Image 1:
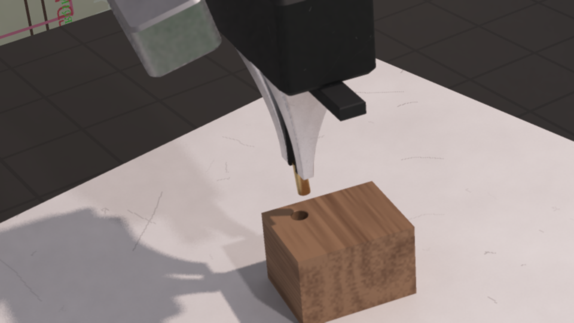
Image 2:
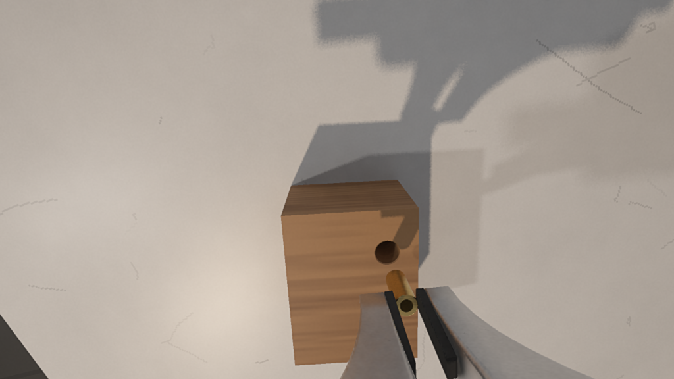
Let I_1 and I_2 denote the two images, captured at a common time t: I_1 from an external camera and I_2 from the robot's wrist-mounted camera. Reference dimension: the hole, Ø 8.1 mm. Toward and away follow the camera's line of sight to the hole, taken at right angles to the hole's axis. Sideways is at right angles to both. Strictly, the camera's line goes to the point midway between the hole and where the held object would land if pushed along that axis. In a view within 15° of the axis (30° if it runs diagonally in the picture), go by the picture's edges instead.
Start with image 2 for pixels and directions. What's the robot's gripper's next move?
Tilt the held part's tail end 5 degrees further from the camera, pivoting on its tip. Shift the held part 4 mm nearer to the camera. Then guide it straight in.
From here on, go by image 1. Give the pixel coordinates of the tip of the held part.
(304, 191)
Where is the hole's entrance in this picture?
(299, 215)
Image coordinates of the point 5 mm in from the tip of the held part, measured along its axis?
(302, 182)
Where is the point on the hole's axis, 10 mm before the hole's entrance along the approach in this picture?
(297, 196)
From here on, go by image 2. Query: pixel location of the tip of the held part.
(395, 279)
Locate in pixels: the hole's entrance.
(387, 252)
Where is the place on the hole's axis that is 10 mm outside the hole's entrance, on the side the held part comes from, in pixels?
(392, 266)
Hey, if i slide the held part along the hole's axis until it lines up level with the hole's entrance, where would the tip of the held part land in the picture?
(389, 262)
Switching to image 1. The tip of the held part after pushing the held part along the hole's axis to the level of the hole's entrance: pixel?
(305, 212)
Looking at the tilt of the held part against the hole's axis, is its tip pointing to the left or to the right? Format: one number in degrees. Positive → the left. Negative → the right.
-5
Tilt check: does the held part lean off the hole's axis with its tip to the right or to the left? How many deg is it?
5 degrees right
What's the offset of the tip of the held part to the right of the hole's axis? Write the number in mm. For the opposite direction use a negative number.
+3
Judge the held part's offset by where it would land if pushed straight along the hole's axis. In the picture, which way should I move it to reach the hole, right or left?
left
